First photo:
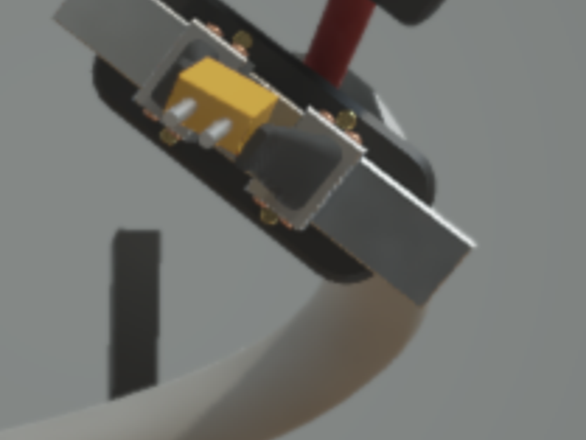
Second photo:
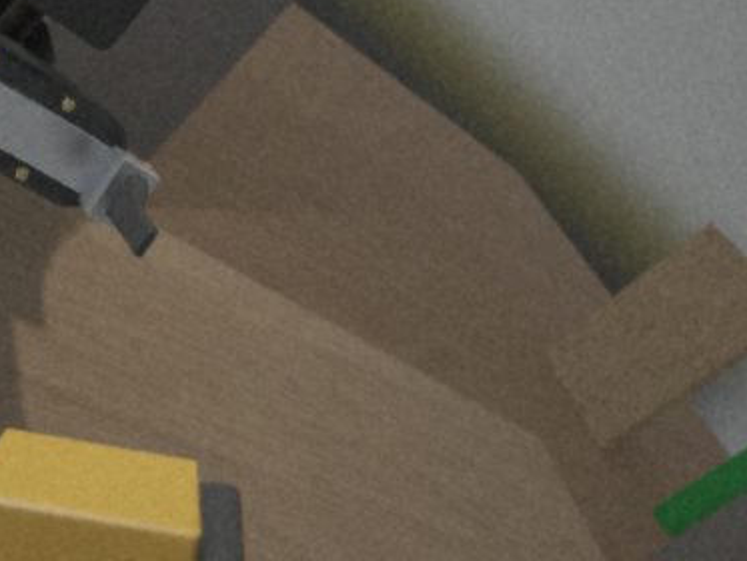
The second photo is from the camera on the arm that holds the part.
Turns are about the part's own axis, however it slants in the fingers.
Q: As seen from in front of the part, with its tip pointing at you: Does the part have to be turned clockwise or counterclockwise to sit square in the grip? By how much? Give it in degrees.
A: Clockwise, 9°
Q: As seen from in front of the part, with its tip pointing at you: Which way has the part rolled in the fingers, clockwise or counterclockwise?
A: Counterclockwise
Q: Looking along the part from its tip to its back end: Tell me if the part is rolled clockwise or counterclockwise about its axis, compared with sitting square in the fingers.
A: Counterclockwise
